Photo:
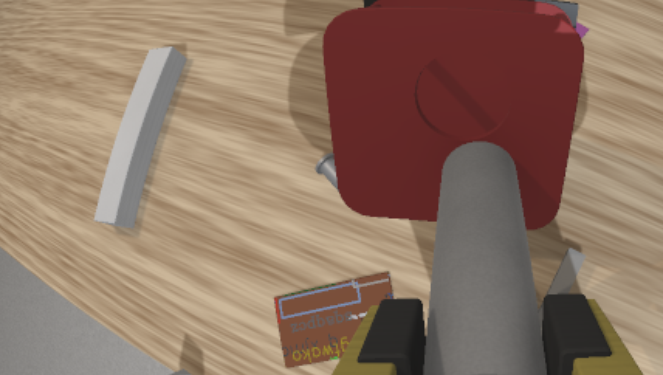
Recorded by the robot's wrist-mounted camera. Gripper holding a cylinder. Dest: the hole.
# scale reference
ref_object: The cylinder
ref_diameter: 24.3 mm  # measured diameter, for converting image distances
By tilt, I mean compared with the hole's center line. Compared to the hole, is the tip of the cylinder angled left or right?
Left.
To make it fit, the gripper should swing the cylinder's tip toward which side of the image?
Right
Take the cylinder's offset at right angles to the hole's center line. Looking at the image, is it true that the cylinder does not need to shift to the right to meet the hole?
Yes
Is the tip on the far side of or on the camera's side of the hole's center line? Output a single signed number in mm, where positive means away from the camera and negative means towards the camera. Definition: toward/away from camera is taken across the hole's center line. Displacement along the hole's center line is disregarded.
23.1
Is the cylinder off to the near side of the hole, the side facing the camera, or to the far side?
far
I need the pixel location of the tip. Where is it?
(479, 174)
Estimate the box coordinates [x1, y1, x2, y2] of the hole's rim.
[415, 51, 511, 140]
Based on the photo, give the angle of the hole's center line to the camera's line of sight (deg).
19 deg
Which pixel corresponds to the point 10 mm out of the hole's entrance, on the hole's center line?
(457, 107)
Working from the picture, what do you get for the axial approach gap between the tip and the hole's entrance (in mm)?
3.0 mm
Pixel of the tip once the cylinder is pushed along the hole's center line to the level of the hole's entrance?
(480, 170)
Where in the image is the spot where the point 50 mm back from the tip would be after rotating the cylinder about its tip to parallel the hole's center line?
(457, 270)
